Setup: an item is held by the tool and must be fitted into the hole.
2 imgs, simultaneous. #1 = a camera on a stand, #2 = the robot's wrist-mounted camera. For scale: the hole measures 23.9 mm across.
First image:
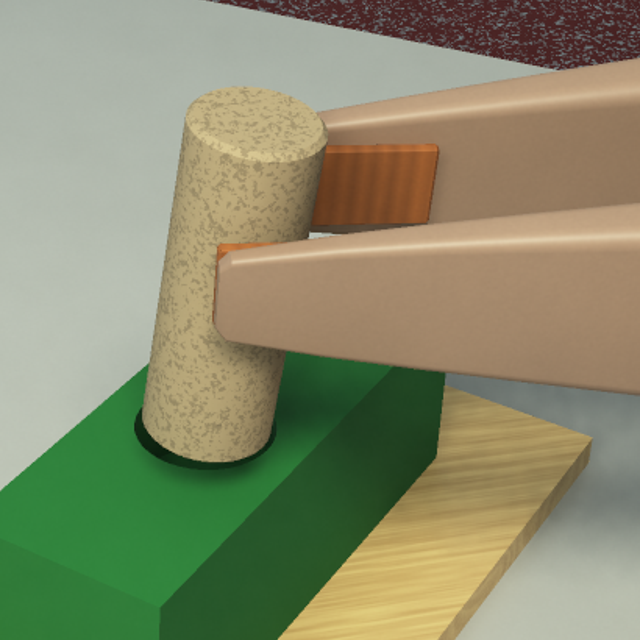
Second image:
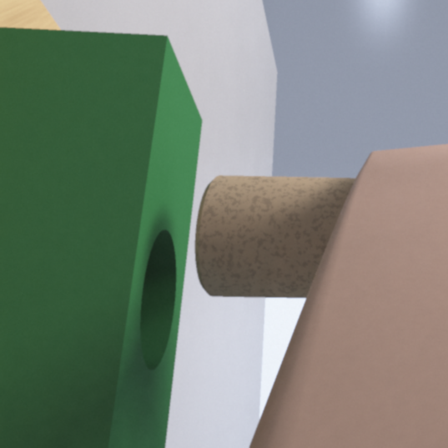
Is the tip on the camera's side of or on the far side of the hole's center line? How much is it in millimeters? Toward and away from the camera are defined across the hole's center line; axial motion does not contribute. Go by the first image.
camera's side, 11.6 mm

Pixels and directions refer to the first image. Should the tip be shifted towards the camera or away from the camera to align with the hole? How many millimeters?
away, 11.6 mm

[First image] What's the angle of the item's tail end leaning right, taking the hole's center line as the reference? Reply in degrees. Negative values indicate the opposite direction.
6

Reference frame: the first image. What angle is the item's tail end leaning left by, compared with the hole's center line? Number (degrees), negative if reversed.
-6

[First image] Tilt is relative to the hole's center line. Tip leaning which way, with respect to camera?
Away from the camera.
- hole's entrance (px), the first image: (205, 426)
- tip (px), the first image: (206, 424)
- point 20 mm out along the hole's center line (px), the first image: (208, 326)
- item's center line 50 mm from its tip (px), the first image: (251, 157)
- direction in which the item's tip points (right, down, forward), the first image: [-0.15, 0.81, 0.56]
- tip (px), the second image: (212, 235)
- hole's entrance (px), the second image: (160, 298)
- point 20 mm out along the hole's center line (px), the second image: (275, 298)
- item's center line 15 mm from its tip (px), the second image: (298, 236)
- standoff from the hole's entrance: 8.8 mm
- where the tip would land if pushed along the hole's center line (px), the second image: (159, 234)
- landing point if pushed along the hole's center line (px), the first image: (204, 468)

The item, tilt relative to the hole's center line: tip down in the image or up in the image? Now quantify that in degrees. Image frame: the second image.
0 degrees
